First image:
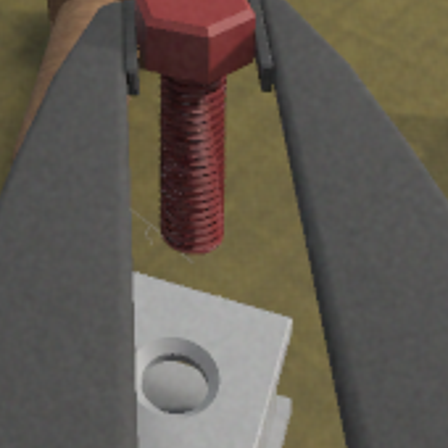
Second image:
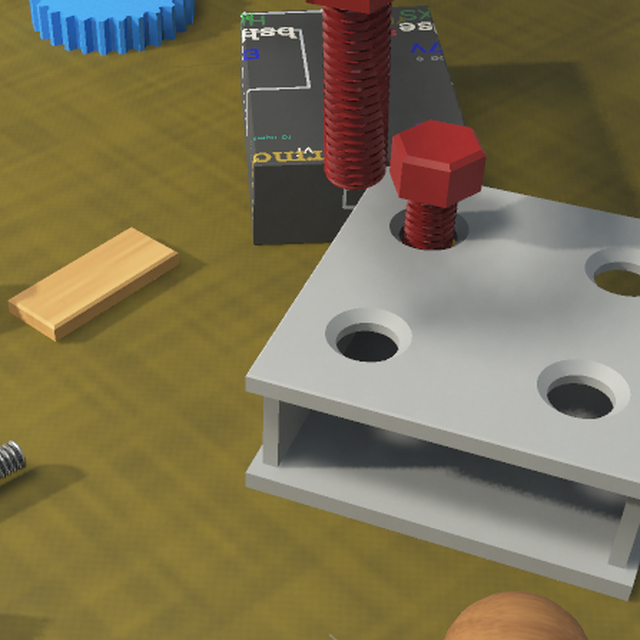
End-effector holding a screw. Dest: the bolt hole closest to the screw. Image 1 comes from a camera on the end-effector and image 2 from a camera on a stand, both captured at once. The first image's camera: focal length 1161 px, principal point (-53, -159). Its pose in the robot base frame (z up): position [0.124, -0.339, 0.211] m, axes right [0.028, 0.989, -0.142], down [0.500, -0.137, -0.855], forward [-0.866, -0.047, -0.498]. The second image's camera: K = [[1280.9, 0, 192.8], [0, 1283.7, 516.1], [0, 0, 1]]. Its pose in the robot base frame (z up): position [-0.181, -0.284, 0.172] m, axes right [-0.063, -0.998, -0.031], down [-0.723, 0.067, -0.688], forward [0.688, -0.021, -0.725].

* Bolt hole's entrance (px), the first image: (173, 376)
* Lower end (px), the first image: (191, 234)
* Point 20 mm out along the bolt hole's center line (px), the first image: (168, 299)
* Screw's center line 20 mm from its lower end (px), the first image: (192, 129)
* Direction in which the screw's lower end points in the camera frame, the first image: [0.07, 0.93, 0.37]
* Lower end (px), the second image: (355, 170)
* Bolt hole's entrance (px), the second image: (368, 334)
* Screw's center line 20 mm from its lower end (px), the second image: (356, 62)
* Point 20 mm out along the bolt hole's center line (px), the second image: (376, 239)
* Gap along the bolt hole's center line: 33.8 mm
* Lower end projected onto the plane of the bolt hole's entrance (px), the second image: (343, 338)
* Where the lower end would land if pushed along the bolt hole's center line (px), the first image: (198, 369)
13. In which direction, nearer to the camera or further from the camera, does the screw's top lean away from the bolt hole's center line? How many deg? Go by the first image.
Further, 9.0°
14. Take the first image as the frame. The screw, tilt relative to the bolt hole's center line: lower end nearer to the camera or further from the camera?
Nearer
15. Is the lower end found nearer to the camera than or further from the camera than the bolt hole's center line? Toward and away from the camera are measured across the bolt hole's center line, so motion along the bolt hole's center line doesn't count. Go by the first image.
Further
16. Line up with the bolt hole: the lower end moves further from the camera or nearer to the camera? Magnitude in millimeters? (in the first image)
Nearer, 1.4 mm
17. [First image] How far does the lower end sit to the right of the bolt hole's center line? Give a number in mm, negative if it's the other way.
4.3
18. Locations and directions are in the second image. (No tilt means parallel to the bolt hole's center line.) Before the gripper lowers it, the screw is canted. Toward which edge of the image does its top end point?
Left
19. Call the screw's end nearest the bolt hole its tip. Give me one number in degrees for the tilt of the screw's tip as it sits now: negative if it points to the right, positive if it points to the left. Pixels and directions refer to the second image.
-2.6°
